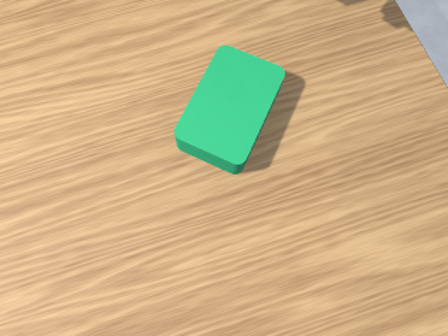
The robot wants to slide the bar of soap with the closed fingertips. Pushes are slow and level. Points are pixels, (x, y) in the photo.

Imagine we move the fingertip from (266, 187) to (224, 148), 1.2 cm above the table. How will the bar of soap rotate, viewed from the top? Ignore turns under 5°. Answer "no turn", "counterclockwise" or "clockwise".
clockwise
